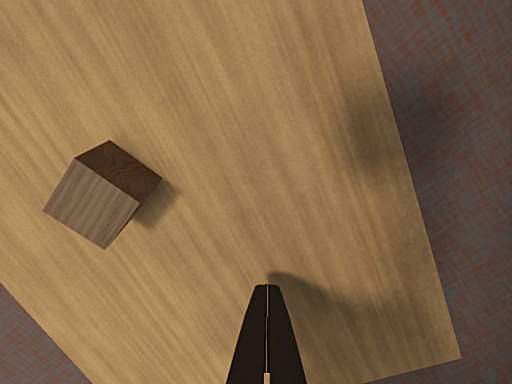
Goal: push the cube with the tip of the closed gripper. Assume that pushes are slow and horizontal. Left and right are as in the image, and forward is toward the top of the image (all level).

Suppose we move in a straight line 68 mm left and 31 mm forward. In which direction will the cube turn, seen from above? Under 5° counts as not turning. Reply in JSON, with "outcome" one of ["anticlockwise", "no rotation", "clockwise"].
{"outcome": "clockwise"}

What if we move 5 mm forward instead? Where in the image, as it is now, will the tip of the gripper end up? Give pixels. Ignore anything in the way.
(267, 278)
